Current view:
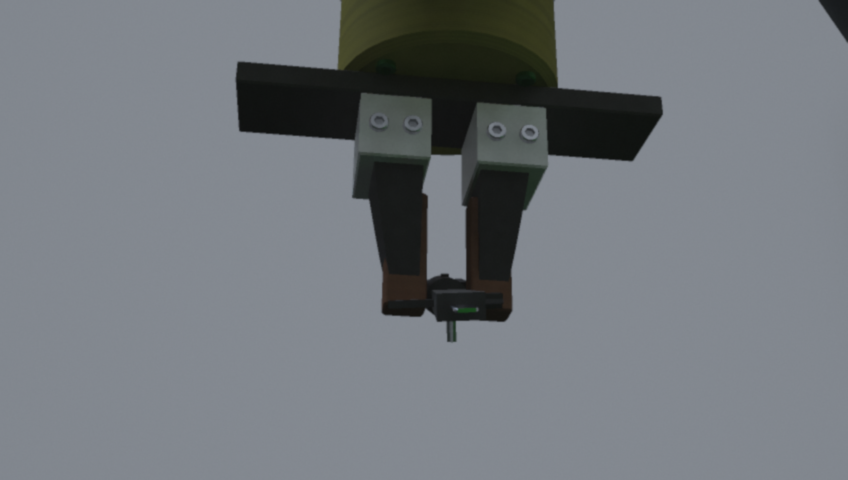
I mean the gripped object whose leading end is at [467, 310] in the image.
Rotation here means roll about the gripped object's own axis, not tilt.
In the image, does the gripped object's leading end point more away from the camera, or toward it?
toward
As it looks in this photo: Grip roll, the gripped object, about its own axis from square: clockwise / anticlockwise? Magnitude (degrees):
anticlockwise, 5.3°
